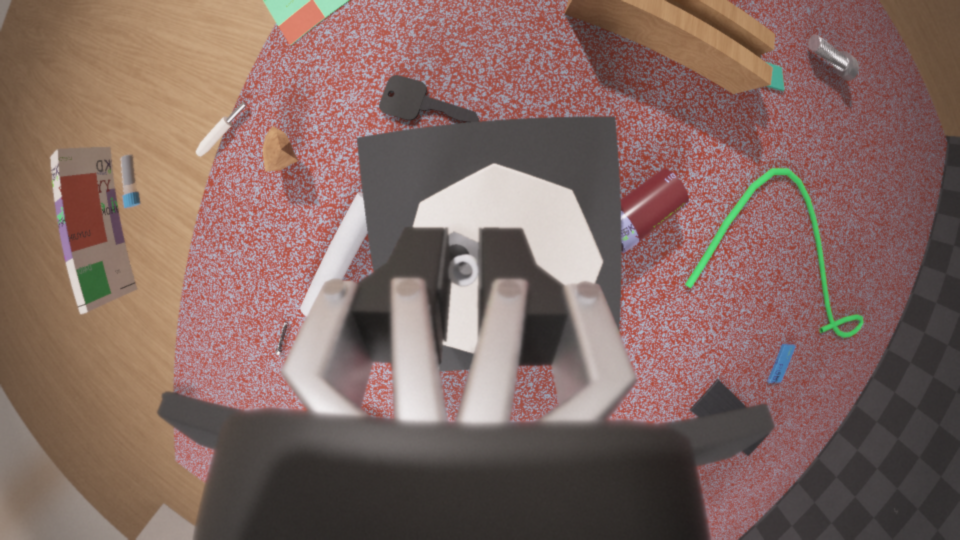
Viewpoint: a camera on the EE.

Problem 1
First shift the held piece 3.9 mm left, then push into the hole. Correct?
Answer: Not yet. Swing the held piece's back end 12 degrees down in the image, pivoting on its tip. Then make that move, and guide it straight in.
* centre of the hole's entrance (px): (456, 257)
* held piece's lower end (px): (466, 266)
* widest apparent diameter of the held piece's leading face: 24 px
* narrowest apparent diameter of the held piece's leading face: 23 px
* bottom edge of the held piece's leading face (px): (466, 278)
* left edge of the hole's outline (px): (442, 257)
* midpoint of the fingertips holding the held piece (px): (464, 256)
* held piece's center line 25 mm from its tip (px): (463, 271)
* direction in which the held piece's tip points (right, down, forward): [0.00, -0.05, 1.00]
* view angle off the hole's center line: 13 degrees

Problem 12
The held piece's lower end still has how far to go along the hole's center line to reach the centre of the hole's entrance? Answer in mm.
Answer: Unclear when looking along the axis: roughly 4 to 18 mm. A look from the side would settle it.
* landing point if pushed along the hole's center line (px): (467, 258)
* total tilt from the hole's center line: 12 degrees
